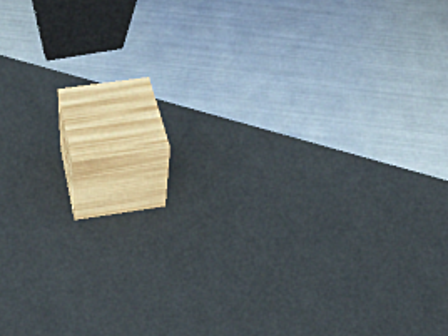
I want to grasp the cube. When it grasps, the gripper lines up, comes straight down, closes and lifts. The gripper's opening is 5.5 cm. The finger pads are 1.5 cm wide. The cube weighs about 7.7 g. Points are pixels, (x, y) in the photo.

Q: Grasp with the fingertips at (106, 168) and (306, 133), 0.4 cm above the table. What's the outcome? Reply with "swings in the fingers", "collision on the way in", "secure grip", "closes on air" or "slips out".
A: collision on the way in
